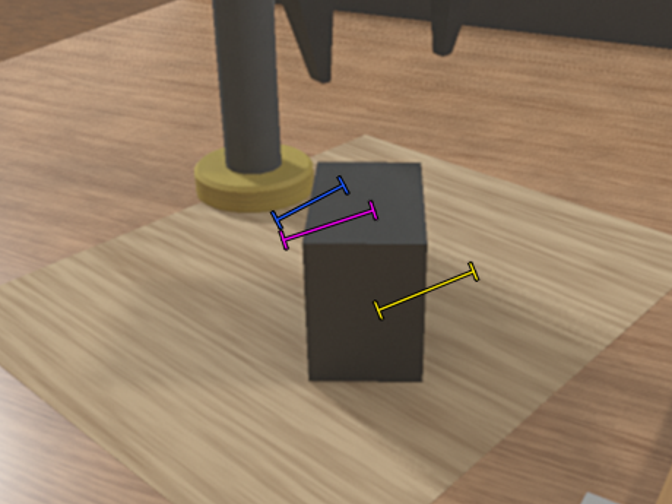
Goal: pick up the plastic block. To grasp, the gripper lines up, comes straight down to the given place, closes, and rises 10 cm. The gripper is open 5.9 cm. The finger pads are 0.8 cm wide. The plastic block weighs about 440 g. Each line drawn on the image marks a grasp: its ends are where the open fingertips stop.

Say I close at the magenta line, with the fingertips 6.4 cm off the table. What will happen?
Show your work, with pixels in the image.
Open fingertips: (283, 240) and (373, 210)
Way in: a finger hits the plastic block at (369, 178).
Answer: A finger hits the plastic block on the way in.
